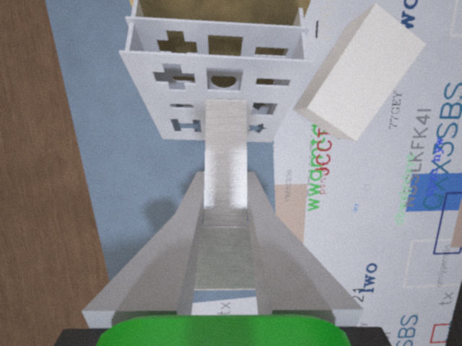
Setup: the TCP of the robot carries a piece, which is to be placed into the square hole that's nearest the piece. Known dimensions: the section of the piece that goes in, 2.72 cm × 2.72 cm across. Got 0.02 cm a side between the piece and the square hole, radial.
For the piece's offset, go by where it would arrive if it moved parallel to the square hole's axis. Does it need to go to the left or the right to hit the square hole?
left
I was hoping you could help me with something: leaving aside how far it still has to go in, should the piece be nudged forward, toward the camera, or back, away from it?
back
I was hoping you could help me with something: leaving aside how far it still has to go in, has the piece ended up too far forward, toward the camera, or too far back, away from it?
forward
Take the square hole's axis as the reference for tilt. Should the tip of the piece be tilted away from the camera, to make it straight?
Yes
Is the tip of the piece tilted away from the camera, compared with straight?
No
